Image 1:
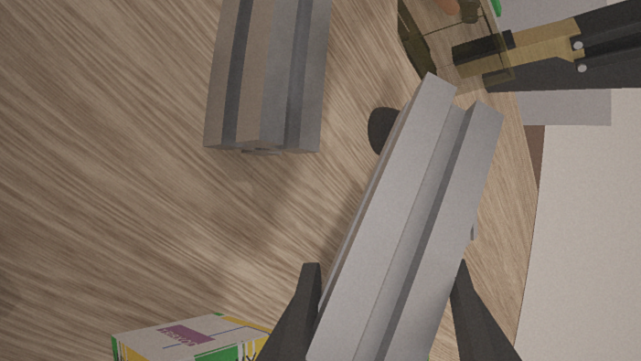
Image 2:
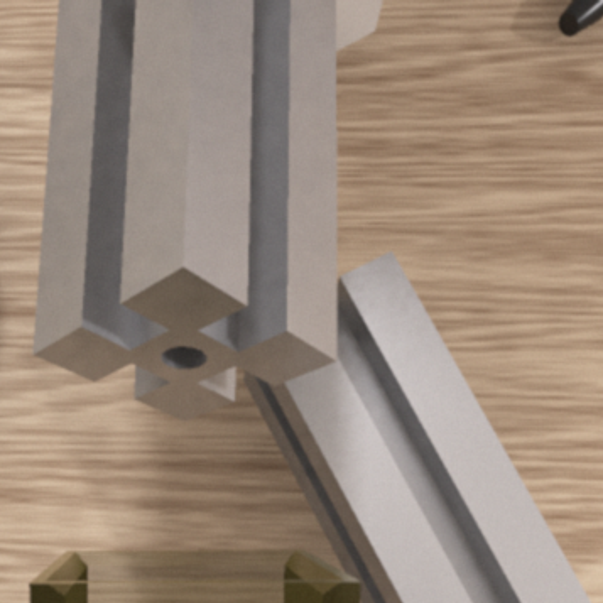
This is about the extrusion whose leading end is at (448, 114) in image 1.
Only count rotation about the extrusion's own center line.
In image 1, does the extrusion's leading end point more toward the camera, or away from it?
away
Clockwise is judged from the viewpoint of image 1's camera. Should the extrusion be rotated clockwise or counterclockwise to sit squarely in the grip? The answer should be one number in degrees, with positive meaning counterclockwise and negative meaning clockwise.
+19
